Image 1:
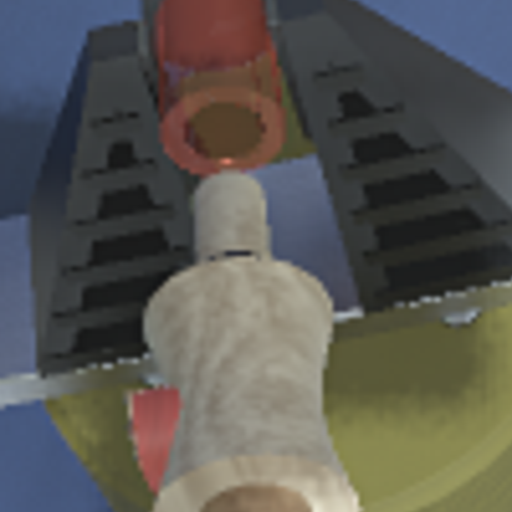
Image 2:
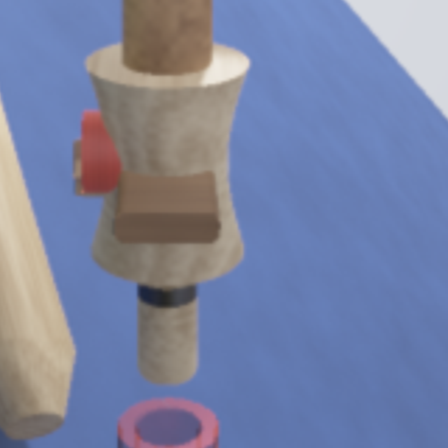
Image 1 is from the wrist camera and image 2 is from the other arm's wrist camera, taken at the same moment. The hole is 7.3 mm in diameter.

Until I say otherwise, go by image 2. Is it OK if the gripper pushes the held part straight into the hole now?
Yes. It's lined up and straight, so slide it straight in.
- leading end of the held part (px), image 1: (228, 196)
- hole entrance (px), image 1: (223, 133)
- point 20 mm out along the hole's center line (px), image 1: (236, 291)
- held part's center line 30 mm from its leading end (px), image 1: (250, 461)
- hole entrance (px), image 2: (168, 426)
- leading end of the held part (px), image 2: (167, 370)
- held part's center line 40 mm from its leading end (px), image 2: (167, 17)
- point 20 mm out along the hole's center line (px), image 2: (168, 274)
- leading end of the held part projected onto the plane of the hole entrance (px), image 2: (167, 428)
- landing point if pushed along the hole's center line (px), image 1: (223, 135)

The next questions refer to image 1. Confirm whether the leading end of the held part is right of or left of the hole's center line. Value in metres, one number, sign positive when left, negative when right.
0.000

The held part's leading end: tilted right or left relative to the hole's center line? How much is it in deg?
0.0°
